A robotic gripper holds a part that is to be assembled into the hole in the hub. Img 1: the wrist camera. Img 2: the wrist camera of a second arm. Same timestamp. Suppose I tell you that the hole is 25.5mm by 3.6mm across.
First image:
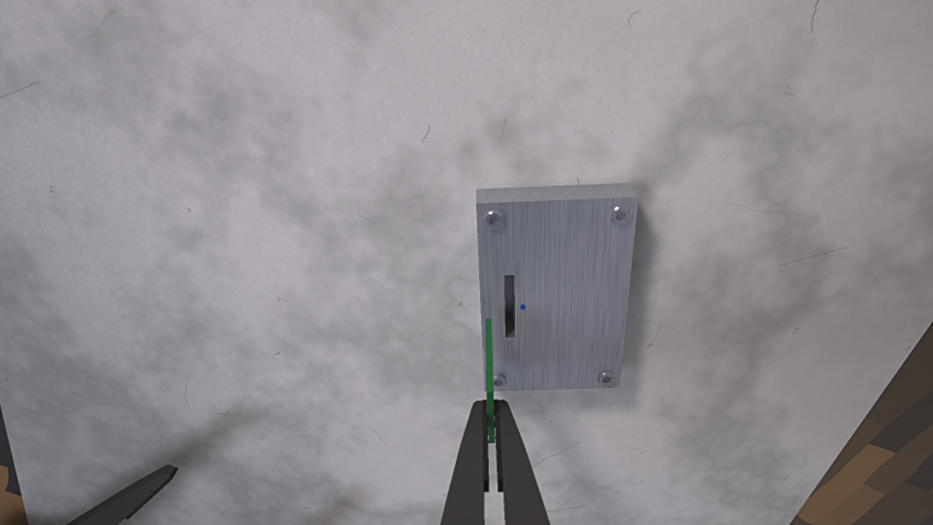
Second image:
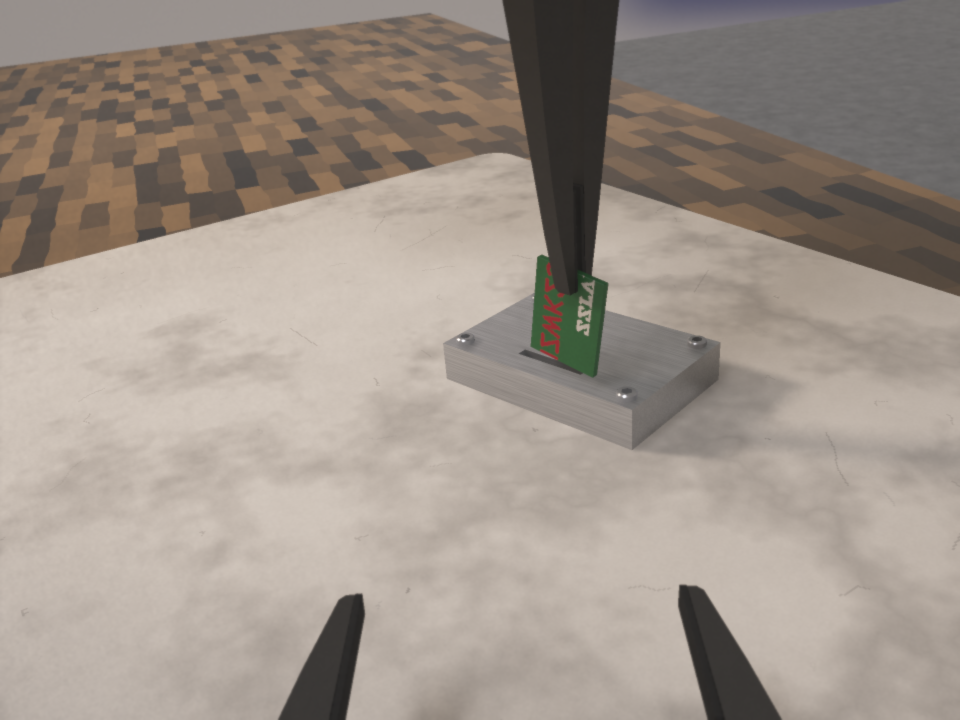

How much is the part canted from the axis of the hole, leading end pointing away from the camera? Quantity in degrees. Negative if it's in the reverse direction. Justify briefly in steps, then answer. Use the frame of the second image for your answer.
If it were straight, the part would be seen about 62° from end-on
It's seen about 56° from end-on
Its back end leans 62 - 56 = 6° towards the camera, so its leading end points away from the camera
So: 6
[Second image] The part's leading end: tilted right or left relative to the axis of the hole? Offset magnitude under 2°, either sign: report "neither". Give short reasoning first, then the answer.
Leading end at [563, 361]
20 mm back along its center line: [568, 305]
If it were straight, that would be at [560, 301]
The difference has a component of 7.6 px right
At about 3.41 px/mm, that's 7.6 / 3.41 = 2.2 mm
Its back end leans asin(2.2 / 20) = 6° that way, so its leading end points left
So: left
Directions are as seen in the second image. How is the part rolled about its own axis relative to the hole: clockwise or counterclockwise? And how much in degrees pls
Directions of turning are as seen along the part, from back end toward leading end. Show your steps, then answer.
Across its leading end, its midline runs from [532, 345] to [594, 377]
Matched to the hole, that would run from [532, 345] to [594, 377]
So it's rolled about 0°
So: 0°
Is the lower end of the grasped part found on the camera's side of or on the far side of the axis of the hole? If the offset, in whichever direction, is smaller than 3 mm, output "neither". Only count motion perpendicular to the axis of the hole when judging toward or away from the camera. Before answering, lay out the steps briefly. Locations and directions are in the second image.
The second image: leading end at [563, 361], hole at [552, 361]
The first image: leading end at [489, 344], hole at [509, 307]
Let g be the gap along the axis, d the offset away from the second image's camera, and s the offset to the right in the second image
s ≈ 3.4 mm
In the second image it looks 0.0 mm out along the axis: 0.88 g + 0.48 d = 0.0
In the first image it looks -8.5 mm across the axis (right is positive): 0.83 d + 0.56 s = -8.5
Solving: g = 6.8 mm, d = -12.5 mm
So: camera's side
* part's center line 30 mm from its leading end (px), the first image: [490, 413]
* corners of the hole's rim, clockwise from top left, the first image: [504, 275], [514, 275], [515, 337], [505, 337]
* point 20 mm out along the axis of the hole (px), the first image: [513, 340]
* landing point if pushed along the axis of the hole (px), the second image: [563, 380]
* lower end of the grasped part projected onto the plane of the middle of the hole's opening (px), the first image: [488, 332]
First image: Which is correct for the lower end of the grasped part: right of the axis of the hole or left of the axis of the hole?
left
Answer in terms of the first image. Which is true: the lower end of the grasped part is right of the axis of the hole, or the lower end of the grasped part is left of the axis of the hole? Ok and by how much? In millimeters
left, 8.1 mm
